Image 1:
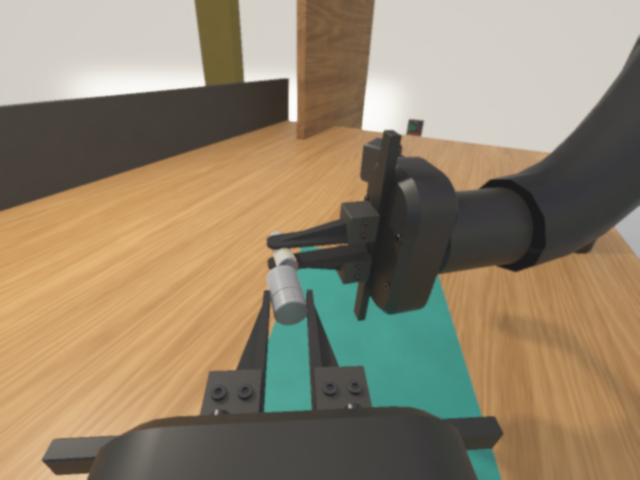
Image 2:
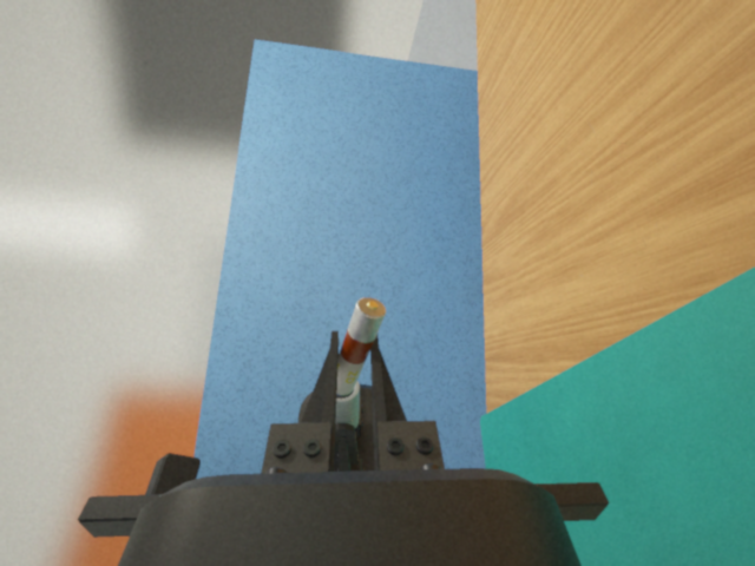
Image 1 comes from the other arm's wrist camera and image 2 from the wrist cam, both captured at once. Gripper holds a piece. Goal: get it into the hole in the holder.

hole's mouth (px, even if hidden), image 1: (281, 277)
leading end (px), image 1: (288, 267)
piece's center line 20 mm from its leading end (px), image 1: (282, 253)
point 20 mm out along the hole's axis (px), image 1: (275, 253)
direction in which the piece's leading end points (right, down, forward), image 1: [0.25, 0.34, -0.91]
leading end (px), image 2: (341, 385)
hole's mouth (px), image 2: (341, 386)
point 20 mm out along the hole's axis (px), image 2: (340, 354)
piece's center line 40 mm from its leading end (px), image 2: (368, 315)
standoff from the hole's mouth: 6.6 mm
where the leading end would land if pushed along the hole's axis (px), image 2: (341, 395)
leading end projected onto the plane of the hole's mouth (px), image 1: (290, 276)

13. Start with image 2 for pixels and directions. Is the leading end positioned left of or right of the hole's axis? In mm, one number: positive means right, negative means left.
-0.1

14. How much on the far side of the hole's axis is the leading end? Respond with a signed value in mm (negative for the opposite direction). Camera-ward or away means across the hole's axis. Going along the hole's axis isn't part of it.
-4.5

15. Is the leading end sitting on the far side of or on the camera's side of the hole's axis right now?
camera's side

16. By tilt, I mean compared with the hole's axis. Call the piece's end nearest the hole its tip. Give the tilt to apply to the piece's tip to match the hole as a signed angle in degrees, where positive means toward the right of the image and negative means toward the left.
+15°

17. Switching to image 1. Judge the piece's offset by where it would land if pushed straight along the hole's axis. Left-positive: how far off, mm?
-4.3 mm
